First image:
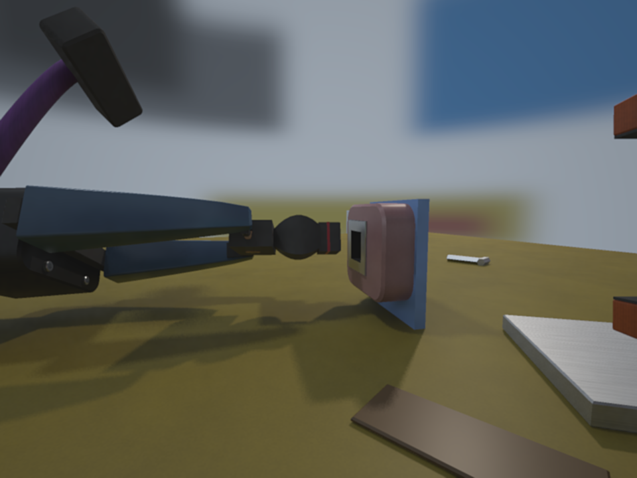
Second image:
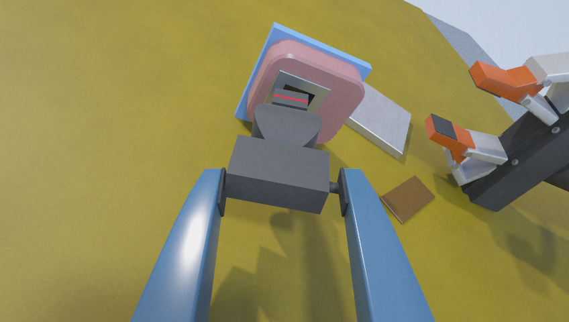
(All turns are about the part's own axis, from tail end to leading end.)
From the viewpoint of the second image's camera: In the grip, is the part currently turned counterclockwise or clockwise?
Clockwise
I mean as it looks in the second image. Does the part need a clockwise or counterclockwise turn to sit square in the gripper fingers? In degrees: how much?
Counterclockwise, 9.4°
